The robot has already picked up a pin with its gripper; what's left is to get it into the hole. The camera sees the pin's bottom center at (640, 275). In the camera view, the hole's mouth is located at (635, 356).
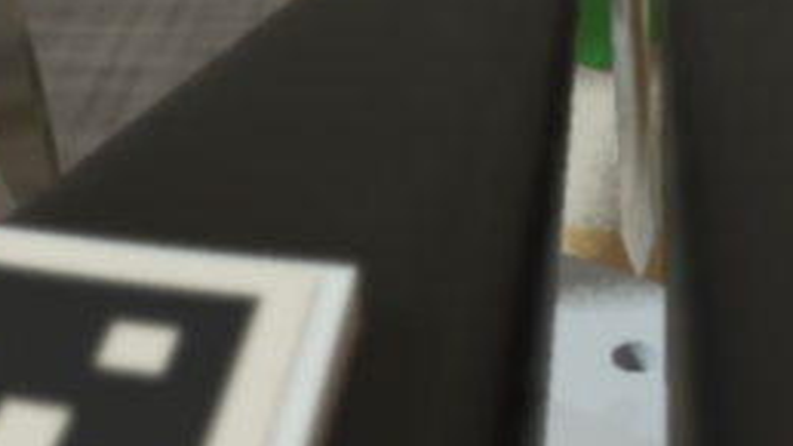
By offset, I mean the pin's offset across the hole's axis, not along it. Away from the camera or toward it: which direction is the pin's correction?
Away from the camera.
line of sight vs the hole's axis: 50 degrees
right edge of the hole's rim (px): (660, 357)
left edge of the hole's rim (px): (610, 356)
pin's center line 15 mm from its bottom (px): (634, 134)
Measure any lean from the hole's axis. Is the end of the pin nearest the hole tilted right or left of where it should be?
right
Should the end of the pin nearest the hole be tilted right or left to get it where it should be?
left
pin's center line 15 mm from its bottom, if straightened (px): (644, 135)
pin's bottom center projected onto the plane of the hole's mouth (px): (636, 372)
